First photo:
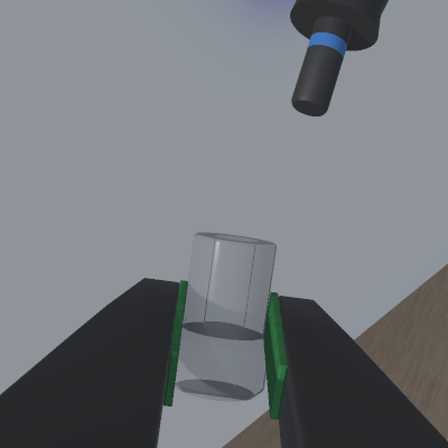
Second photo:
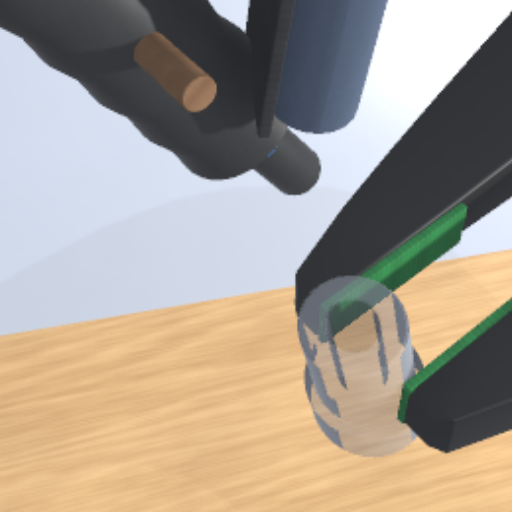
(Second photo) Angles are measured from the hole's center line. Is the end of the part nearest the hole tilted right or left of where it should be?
right
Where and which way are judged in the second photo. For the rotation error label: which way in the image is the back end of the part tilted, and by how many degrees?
Left, 22°
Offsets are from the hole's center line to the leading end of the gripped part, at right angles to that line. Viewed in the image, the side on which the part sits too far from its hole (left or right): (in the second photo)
Left
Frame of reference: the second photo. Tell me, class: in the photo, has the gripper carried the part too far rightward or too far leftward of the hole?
It has carried it too far leftward.
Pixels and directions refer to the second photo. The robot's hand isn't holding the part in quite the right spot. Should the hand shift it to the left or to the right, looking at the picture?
It should shift it to the right.
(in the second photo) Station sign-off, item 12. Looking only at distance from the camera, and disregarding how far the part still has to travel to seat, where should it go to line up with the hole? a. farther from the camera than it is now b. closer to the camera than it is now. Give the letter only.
b
